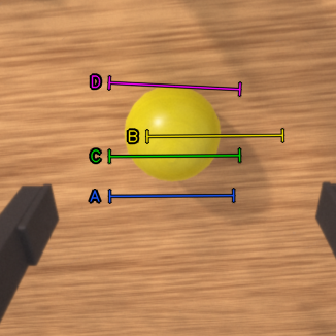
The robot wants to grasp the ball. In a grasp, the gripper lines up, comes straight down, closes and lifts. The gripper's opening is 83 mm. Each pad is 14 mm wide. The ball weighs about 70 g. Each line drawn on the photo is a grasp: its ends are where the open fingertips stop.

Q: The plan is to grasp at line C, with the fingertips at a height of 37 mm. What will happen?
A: It's held firmly, and lifts cleanly.
